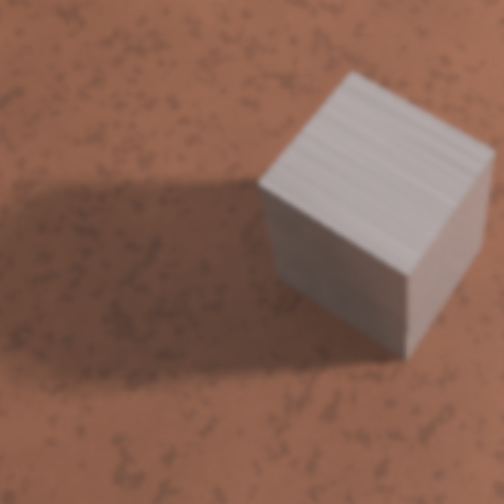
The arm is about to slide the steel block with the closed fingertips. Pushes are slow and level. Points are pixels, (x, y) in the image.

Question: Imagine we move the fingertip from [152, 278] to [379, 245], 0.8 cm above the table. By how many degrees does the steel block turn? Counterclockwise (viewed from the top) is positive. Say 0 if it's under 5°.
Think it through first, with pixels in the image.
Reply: In the image, it goes mostly right.
The center of mass is at [379, 218]. Projected to the push's height, it's at [380, 245].
The push's line passes through the center of mass.
Pushing right, through the center of mass, slides it with almost no turn.
Answer: 0
